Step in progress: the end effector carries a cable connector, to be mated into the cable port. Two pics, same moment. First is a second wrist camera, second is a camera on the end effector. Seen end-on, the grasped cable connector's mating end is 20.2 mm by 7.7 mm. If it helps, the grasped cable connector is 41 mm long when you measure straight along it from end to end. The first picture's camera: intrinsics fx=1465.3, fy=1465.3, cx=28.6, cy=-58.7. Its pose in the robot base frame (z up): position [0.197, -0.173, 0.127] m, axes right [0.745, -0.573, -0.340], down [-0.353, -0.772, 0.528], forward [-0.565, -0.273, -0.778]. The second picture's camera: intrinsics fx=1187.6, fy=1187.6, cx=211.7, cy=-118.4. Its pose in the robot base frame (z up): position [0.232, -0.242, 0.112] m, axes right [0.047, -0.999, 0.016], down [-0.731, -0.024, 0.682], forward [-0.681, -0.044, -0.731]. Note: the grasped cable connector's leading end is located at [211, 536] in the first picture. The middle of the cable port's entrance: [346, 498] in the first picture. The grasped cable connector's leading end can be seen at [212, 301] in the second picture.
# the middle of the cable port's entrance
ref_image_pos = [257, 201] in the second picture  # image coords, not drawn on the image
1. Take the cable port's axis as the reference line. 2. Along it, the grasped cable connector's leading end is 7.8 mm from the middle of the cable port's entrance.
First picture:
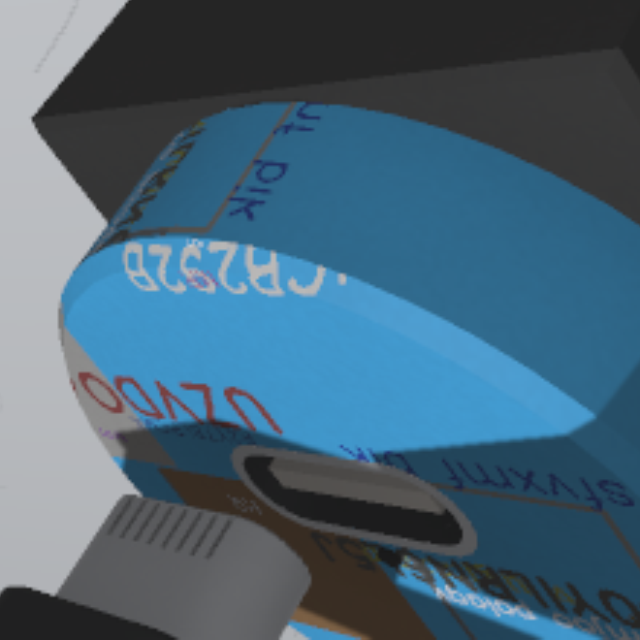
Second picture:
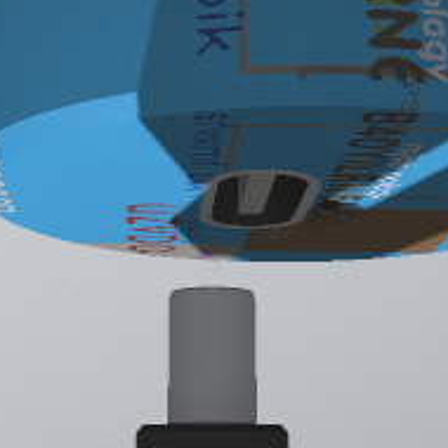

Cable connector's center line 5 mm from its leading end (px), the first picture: [177, 590]
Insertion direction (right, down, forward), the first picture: [0.56, -0.61, 0.56]
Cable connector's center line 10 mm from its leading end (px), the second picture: [212, 416]
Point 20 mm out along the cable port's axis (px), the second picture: [261, 438]
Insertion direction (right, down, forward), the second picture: [0.00, -0.88, 0.48]
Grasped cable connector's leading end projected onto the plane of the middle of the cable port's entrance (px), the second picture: [212, 217]
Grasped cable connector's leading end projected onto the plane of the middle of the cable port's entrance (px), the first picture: [258, 455]
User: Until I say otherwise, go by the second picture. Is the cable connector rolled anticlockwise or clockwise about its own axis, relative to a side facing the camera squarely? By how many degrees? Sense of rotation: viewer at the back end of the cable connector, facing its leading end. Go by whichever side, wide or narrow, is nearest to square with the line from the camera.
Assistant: 0.0°
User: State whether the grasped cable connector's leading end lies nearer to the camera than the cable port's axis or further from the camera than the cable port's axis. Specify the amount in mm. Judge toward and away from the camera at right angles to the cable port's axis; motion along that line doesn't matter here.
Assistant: Further, 6.5 mm
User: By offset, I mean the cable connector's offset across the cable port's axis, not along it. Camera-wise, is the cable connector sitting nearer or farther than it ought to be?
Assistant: farther
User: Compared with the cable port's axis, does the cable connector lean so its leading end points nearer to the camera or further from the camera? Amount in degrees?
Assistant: Nearer, 2.1°
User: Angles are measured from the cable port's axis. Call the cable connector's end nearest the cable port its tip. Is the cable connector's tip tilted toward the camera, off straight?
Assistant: Yes.
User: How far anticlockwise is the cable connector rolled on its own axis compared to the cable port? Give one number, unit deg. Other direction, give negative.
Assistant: 2.9
